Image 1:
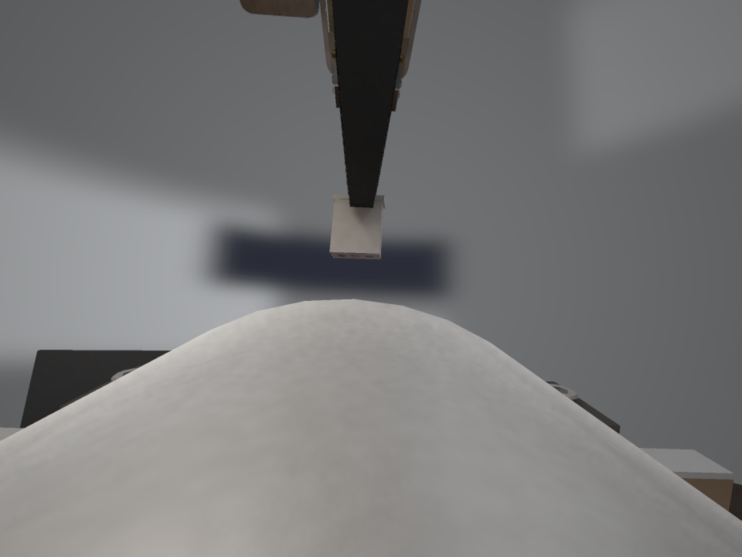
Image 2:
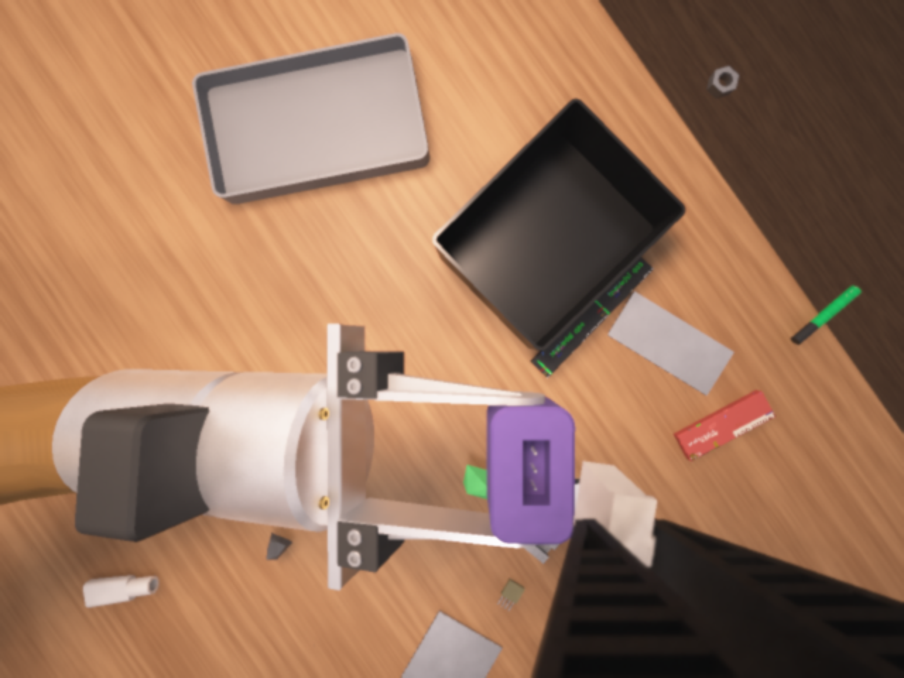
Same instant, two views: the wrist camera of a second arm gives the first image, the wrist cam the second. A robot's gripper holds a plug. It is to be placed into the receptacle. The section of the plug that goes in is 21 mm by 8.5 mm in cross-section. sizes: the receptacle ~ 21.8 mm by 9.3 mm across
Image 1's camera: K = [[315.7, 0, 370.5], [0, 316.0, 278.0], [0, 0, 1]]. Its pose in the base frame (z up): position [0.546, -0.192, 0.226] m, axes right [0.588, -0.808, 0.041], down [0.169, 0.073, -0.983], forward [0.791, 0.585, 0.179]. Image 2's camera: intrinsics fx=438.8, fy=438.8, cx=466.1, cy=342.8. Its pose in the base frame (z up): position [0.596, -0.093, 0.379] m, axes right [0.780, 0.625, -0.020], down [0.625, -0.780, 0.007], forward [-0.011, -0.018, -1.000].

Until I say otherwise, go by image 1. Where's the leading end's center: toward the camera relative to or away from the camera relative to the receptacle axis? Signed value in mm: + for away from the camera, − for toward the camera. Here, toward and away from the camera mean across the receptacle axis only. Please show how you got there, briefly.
Image 1: leading end at [355, 256], receptacle at [352, 314]
Image 2: leading end at [592, 501], receptacle at [536, 472]
Let g be the gap along the axis, d the offset away from image 1's camera, and s the offset to the right in image 1
s ≈ -0.1 mm
In image 1 it looks 24.9 mm out along the axis: 1.0 g - 0.08 d = 24.9
In image 2 it looks 9.9 mm across the axis (right is positive): 0.89 d - 0.45 s = 9.9
Solving: g = 25.8 mm, d = 11.1 mm
Answer: 11.1

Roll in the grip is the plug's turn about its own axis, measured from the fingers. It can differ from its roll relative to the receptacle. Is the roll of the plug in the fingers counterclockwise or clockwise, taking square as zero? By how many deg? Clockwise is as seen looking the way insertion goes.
clockwise, 8°

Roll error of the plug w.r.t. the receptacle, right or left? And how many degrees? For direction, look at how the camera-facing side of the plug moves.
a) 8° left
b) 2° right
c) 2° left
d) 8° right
a

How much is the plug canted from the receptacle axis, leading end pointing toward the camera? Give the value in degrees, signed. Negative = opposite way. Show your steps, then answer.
Leading end at [355, 256]
20 mm back along its center line: [358, 212]
If it were straight, that would be at [357, 212]
The difference has a component of 0.0 px toward the camera
At about 0.9 px/mm, that's 0.0 / 0.9 = 0.0 mm
Its rear end leans asin(0.0 / 20) = 0° that way
Answer: 0

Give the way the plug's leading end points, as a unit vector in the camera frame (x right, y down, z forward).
[-0.06, 0.98, -0.20]

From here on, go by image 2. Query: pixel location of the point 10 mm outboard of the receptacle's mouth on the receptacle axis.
[541, 482]

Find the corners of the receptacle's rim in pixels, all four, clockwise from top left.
[522, 439], [550, 439], [550, 505], [522, 505]

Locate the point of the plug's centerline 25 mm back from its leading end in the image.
[625, 546]

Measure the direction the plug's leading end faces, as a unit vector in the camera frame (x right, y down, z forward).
[0.00, -0.03, 1.00]

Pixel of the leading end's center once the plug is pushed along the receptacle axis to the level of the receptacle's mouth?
[569, 472]

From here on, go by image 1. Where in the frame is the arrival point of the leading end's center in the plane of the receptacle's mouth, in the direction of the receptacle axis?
[352, 316]

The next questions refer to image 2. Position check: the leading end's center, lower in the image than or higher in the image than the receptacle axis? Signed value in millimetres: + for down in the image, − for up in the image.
-0.3
